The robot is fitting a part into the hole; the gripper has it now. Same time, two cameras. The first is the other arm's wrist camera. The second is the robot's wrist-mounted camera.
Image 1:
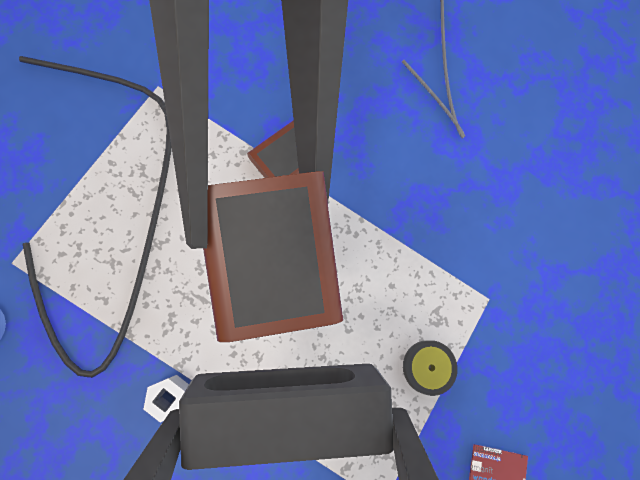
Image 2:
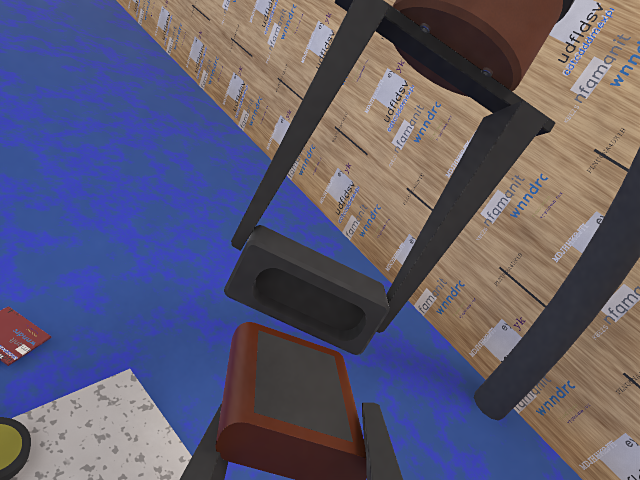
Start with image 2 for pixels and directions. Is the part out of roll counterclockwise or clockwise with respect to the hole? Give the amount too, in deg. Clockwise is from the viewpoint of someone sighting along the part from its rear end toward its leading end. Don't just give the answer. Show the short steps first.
Across its leading end, its midline runs from (233, 333) to (341, 369)
Matched to the hole, that would run from (234, 331) to (340, 371)
So it's rolled about 2° counterclockwise
Answer: 2° counterclockwise
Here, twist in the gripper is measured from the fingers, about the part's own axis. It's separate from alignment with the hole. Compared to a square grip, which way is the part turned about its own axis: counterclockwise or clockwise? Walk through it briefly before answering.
Across its leading end, its midline runs from (233, 333) to (341, 369)
Square in the fingers, that would run from (230, 355) to (346, 348)
So it's rolled about 25° clockwise
Answer: Clockwise
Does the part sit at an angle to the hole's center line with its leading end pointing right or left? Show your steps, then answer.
Leading end at (289, 351)
50 mm back along its center line: (294, 440)
If it were straight, that would be at (275, 441)
The difference has a component of 18.3 px right
At about 3.17 px/mm, that's 18.3 / 3.17 = 5.8 mm
Its rear end leans asin(5.8 / 50) = 7° that way, so its leading end points left
Answer: Left
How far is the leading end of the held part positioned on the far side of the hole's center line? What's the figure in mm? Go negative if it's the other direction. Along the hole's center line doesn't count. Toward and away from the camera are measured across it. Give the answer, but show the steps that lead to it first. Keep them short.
Image 2: leading end at (289, 351), hole at (309, 305)
Image 1: leading end at (281, 328), hole at (280, 378)
Let g be the gap along the axis, d the offset away from image 2's camera, and s the offset to the right in image 2
s ≈ -6.4 mm
In image 2 it looks 19.8 mm out along the axis: 0.47 g + 0.88 d + 0.03 s = 19.8
In image 1 it looks 18.3 mm out along the axis: 0.96 g + 0.27 d - 0.1 s = 18.3
Solving: g = 14.1 mm, d = 15.2 mm
Answer: +15.2
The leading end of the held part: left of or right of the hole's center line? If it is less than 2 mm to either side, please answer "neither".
Left
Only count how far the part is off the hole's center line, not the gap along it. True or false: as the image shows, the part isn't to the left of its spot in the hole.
False
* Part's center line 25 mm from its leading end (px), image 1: (271, 264)
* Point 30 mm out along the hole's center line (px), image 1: (277, 292)
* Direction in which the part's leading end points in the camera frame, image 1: [0.13, 0.99, 0.07]
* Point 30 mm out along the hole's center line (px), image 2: (306, 343)
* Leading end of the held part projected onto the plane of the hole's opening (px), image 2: (291, 333)
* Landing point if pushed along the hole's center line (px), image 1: (282, 365)
